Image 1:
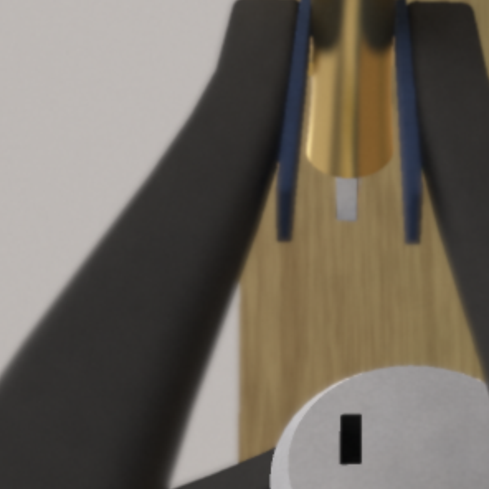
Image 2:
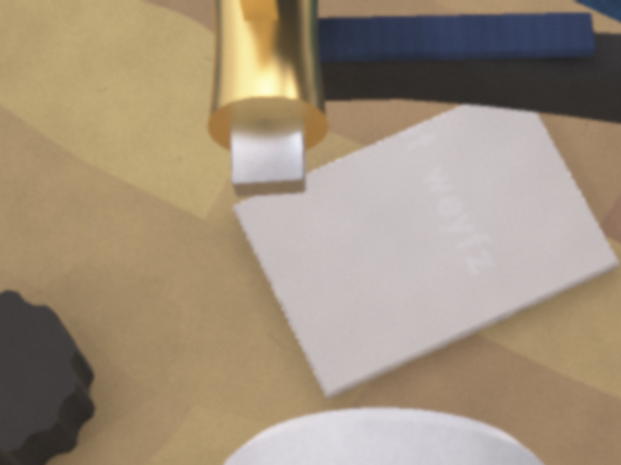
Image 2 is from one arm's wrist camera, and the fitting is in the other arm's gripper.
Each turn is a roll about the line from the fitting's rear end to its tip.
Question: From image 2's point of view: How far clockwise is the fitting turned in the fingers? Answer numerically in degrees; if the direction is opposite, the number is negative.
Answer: -3
